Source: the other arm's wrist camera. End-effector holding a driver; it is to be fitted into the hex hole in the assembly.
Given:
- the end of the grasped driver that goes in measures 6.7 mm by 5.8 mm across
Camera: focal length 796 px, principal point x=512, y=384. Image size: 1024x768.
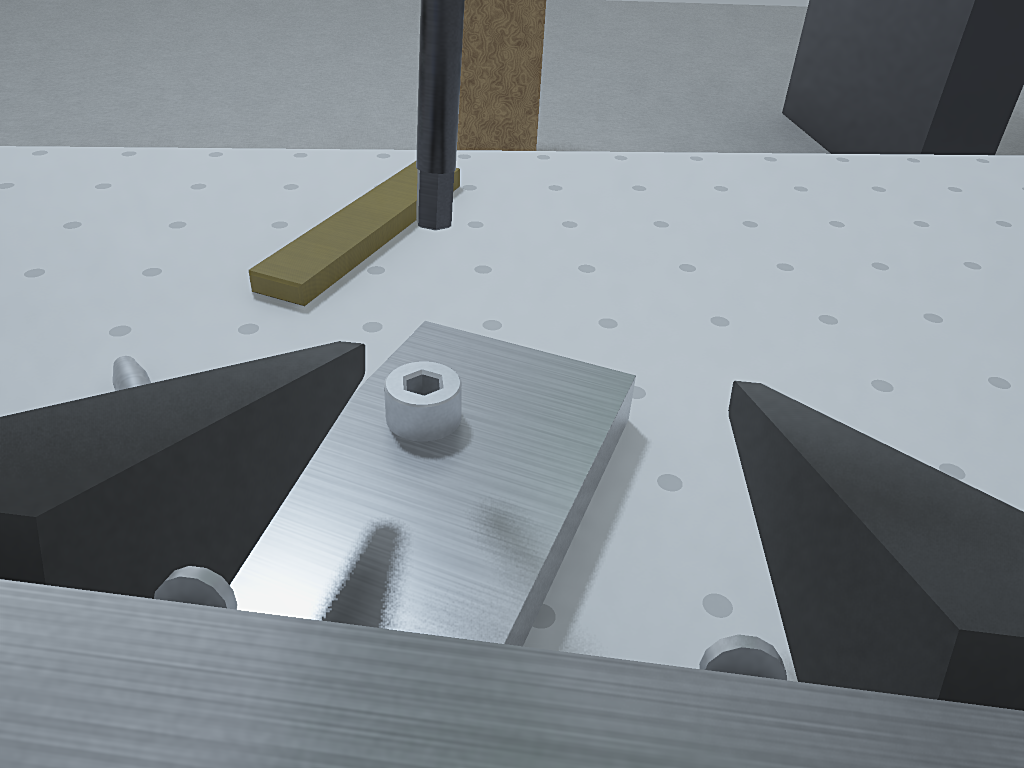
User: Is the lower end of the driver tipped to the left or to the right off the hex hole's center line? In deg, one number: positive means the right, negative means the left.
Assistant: -3

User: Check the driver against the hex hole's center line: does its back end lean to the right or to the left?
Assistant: right

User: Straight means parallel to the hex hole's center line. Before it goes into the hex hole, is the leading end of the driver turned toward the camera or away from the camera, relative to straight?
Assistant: toward

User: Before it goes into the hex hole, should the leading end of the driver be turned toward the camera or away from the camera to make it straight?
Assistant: away

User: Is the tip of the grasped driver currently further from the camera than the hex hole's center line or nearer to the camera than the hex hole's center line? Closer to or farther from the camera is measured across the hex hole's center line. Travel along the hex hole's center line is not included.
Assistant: nearer

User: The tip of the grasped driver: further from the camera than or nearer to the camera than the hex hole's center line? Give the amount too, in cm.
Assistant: 0.14 cm nearer

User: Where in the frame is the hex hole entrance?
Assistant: x=423, y=382

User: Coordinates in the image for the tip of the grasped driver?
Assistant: x=433, y=224

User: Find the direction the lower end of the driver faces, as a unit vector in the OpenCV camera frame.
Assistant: [-0.09, 0.86, 0.51]

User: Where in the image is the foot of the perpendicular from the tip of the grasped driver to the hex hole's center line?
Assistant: x=419, y=221

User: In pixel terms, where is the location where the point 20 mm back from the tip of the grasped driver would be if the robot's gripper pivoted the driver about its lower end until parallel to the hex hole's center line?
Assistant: x=432, y=109

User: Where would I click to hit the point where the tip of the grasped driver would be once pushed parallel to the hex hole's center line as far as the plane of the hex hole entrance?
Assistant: x=435, y=386

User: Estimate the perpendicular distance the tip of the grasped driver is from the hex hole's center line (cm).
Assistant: 0.28
